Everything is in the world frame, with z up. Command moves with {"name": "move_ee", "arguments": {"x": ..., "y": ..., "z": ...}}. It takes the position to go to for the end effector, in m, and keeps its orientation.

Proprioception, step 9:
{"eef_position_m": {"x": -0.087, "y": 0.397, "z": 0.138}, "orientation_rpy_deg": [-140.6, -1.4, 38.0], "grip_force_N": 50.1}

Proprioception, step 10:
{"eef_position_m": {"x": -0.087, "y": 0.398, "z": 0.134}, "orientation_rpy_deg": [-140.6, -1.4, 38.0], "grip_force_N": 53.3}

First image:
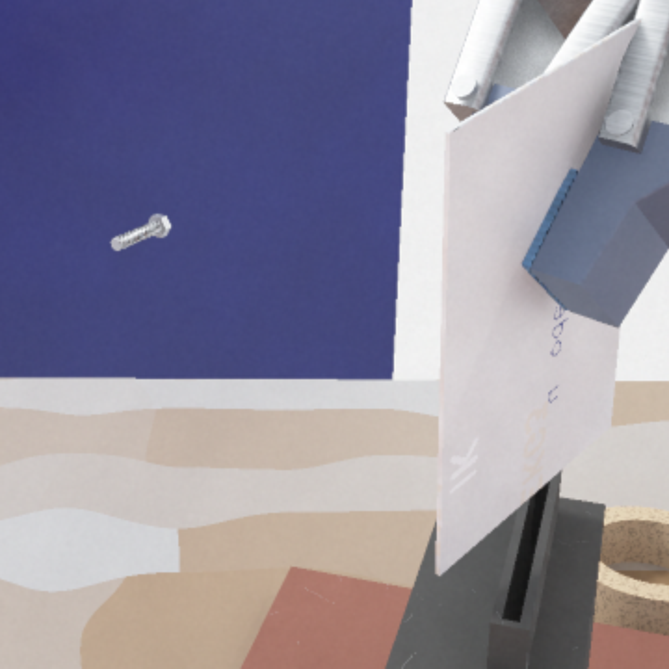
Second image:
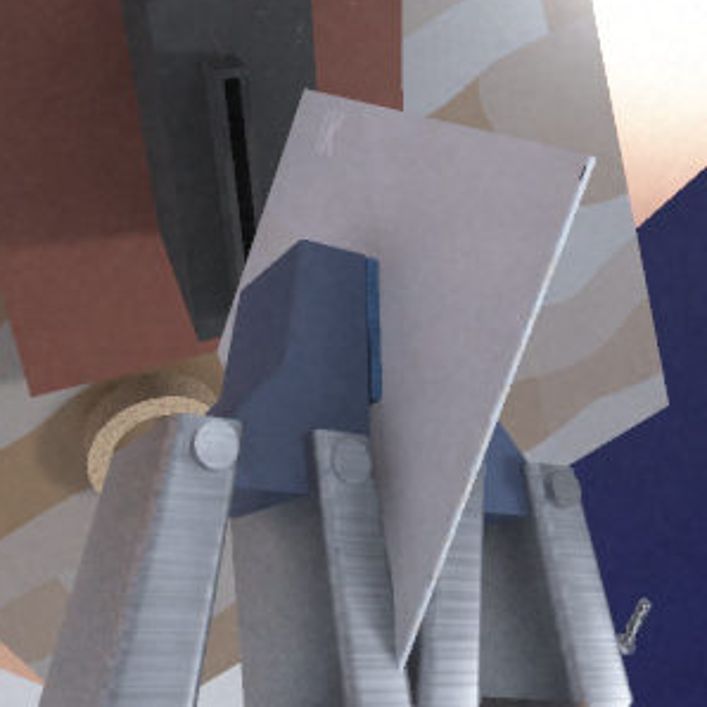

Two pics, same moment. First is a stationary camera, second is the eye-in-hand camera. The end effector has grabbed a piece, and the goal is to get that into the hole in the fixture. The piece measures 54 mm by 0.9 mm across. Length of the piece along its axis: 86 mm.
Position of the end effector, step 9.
{"x": -0.087, "y": 0.397, "z": 0.138}

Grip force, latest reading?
53.3 N
